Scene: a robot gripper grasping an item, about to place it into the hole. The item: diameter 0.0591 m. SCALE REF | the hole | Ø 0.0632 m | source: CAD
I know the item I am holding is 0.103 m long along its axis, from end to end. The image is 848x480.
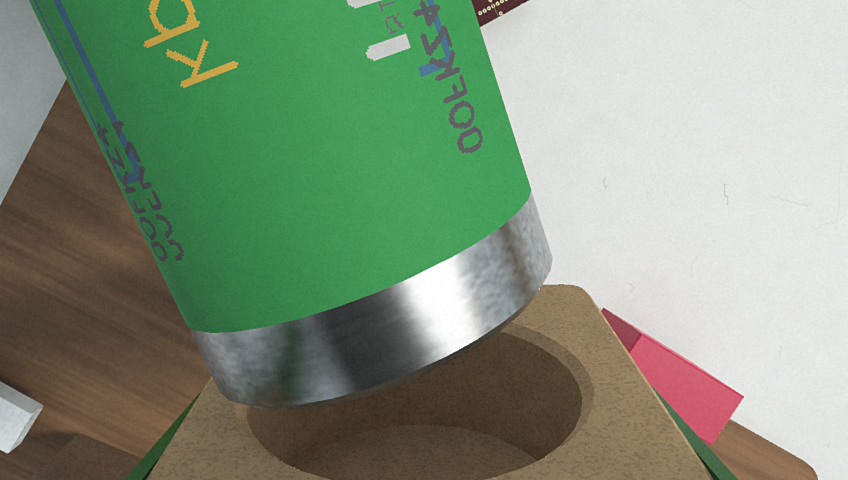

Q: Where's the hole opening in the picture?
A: (414, 376)
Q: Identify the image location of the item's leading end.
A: (387, 314)
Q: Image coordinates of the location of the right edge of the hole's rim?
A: (576, 371)
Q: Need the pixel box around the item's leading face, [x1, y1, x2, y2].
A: [233, 246, 543, 409]
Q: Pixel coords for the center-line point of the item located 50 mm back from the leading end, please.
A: (271, 24)
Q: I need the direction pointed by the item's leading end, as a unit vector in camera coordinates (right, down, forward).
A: [0.34, 0.91, 0.25]
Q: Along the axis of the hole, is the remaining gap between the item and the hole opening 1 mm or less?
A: No
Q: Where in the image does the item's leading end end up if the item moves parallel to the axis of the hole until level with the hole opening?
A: (389, 403)
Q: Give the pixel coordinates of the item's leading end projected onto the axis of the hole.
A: (412, 293)
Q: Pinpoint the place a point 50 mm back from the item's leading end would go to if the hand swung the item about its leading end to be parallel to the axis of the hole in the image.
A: (377, 4)
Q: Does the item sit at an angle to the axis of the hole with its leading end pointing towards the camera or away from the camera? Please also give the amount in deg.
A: Towards, 2°
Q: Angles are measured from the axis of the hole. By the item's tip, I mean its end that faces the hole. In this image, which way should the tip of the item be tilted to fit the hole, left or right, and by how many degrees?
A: Left, 19 degrees
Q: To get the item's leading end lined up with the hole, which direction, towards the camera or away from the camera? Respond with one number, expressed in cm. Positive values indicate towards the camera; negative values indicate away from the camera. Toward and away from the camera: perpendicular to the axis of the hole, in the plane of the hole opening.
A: -0.98
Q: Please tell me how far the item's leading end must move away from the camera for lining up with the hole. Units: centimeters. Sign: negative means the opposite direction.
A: +0.98
